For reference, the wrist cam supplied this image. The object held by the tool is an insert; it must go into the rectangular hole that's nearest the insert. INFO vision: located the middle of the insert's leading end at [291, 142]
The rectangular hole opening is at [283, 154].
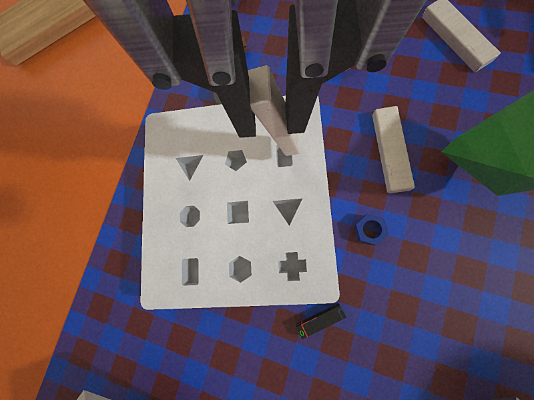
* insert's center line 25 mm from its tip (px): [279, 121]
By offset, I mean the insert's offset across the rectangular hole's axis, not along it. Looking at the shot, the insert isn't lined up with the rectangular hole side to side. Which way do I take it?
Left
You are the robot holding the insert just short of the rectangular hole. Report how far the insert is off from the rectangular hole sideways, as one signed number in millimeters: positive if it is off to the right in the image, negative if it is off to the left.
+5.3 mm
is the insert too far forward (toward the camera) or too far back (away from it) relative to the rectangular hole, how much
too far back, 1.0 mm
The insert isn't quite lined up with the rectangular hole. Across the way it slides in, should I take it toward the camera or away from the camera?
toward
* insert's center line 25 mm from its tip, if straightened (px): [289, 120]
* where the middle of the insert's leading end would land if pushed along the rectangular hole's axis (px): [292, 151]
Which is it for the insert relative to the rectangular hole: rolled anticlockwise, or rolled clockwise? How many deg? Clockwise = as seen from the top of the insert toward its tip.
0°
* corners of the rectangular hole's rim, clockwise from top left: [275, 144], [290, 142], [292, 165], [277, 167]
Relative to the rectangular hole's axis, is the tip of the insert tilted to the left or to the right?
right
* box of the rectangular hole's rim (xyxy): [275, 142, 292, 167]
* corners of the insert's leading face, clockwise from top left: [284, 132], [297, 130], [299, 153], [285, 155]
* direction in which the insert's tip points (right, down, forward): [0.31, 0.16, 0.94]
